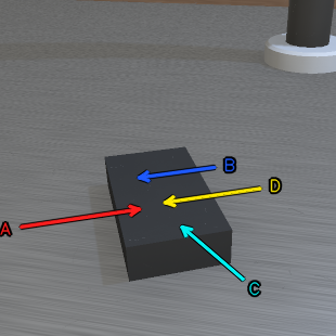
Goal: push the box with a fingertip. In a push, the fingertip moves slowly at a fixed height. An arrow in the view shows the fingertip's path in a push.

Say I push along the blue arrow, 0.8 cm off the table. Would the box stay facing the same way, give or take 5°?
No.
